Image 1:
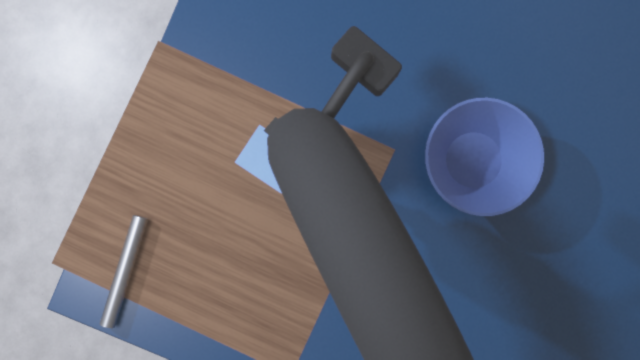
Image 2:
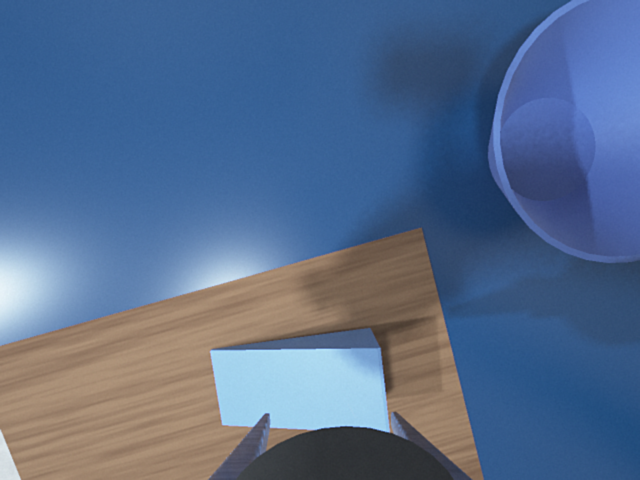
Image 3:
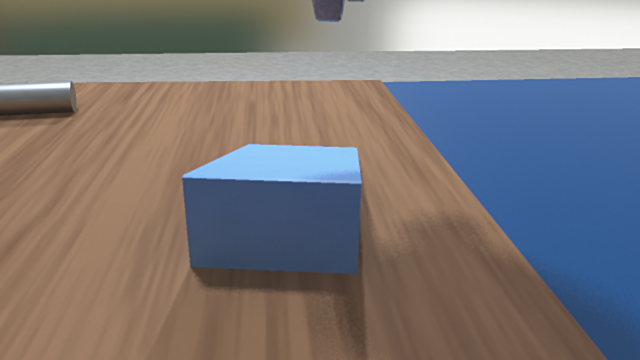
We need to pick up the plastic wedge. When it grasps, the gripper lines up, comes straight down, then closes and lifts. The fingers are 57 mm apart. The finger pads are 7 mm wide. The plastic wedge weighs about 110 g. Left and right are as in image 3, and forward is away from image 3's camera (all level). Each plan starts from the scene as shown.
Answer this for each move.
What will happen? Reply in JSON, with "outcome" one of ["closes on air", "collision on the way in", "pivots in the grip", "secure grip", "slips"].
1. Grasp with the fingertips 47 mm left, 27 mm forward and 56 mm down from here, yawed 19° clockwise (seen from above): {"outcome": "closes on air"}
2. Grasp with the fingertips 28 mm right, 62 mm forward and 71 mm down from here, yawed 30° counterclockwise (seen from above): {"outcome": "closes on air"}
